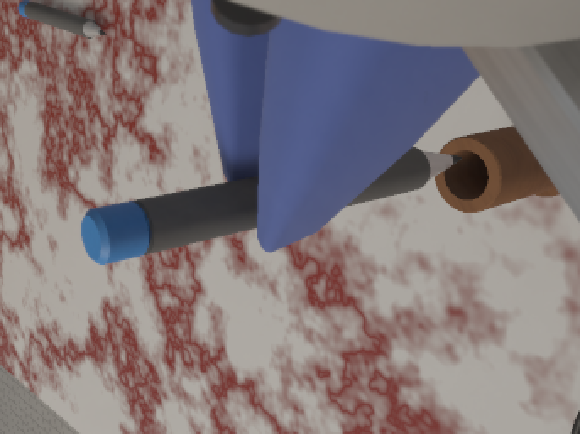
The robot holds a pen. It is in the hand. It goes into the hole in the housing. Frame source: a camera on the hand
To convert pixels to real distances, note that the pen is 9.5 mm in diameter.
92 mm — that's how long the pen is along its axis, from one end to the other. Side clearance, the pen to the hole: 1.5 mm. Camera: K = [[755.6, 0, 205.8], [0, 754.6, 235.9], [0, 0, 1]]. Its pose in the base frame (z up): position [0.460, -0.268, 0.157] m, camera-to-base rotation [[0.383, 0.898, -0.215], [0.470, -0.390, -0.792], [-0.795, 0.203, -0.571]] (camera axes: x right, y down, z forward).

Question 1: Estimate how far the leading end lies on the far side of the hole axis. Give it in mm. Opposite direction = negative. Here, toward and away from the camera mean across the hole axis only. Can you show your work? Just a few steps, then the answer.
Leading end at x=459, y=158, hole at x=465, y=175
Gap along the axis ≈ 13.3 mm
Pushed straight in, it lands at x=493, y=150
Its miss has a component of 33.3 px closer to the camera
Scale that way ≈ 3.64 px/mm
Offset = 33.3 / 3.64 = 9.1 mm
Answer: -9.1
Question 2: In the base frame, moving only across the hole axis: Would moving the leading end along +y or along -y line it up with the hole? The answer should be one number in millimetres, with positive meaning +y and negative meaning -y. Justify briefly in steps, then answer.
Move down in the image ≈ 4.3 mm, along [0.96, -0.27, 0.00]
Move farther from the camera ≈ 9.1 mm, along [-0.27, -0.96, 0.00]
y: 4.3 × -0.27 + 9.1 × -0.96 = -9.9 mm
Answer: -9.9
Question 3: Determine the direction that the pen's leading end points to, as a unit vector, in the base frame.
[0.03, 0.05, -1.00]
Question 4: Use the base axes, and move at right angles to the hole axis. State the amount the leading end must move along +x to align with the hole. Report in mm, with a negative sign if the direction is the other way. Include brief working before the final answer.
Move down in the image ≈ 4.3 mm, along [0.96, -0.27, 0.00]
Move farther from the camera ≈ 9.1 mm, along [-0.27, -0.96, 0.00]
x: 4.3 × 0.96 + 9.1 × -0.27 = 1.7 mm
Answer: 1.7
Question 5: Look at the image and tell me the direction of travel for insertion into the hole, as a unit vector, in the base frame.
[0.00, 0.00, -1.00]
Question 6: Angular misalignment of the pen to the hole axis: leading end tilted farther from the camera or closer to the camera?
closer
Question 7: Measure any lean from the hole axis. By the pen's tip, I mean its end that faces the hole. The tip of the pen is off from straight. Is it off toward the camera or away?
toward
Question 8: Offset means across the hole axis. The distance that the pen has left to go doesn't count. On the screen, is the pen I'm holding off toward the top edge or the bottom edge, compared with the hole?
top
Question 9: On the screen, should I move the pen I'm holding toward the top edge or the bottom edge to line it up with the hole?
bottom
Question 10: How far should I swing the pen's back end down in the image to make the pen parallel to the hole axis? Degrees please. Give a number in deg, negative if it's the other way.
1
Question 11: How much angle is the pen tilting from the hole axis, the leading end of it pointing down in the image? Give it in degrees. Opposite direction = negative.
1
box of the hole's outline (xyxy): [444, 150, 488, 200]
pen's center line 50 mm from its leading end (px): x=288, y=195
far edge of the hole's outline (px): x=444, y=180
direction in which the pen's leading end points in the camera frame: [0.83, -0.20, 0.52]
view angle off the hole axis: 36°
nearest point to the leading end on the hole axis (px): x=431, y=184
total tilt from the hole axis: 3°
